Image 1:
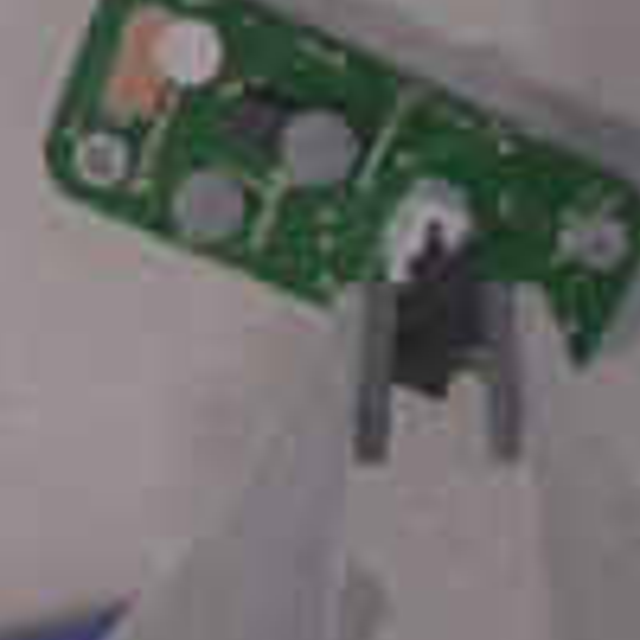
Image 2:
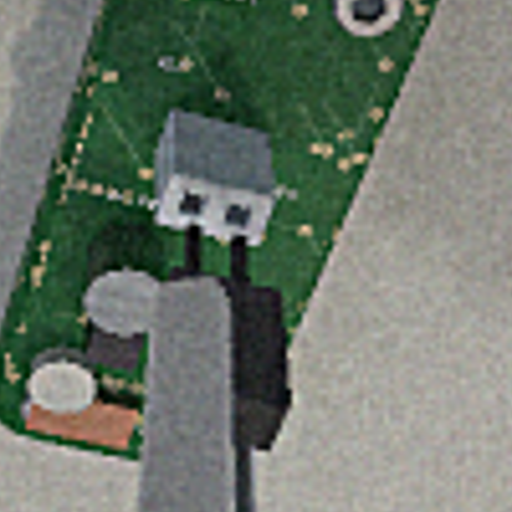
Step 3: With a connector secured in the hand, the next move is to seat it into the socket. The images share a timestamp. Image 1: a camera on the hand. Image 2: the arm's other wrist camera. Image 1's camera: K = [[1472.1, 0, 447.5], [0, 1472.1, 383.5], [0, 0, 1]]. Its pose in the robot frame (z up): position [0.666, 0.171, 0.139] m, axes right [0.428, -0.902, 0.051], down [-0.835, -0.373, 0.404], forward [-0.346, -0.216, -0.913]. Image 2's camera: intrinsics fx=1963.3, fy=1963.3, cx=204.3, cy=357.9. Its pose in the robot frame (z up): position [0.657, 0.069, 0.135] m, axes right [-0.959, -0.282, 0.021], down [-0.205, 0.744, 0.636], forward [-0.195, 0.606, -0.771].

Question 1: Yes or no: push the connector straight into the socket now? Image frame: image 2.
Yes. It's lined up and straight, so push it straight in.
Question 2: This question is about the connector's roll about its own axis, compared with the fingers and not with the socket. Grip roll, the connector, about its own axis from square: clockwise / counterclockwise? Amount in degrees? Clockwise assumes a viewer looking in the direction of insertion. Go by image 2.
clockwise, 26 degrees
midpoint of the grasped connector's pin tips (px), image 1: (427, 258)
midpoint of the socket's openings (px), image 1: (427, 249)
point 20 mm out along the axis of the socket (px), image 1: (437, 333)
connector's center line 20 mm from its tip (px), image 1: (437, 346)
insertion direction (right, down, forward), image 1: [-0.05, -0.40, 0.91]
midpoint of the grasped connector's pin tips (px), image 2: (215, 234)
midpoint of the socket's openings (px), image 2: (215, 210)
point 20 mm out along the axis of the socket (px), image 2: (222, 384)
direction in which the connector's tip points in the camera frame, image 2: [-0.02, -0.64, 0.77]
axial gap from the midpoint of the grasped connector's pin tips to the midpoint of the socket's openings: 2.8 mm
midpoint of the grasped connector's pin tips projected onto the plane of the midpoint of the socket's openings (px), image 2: (214, 212)
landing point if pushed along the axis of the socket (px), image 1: (425, 248)
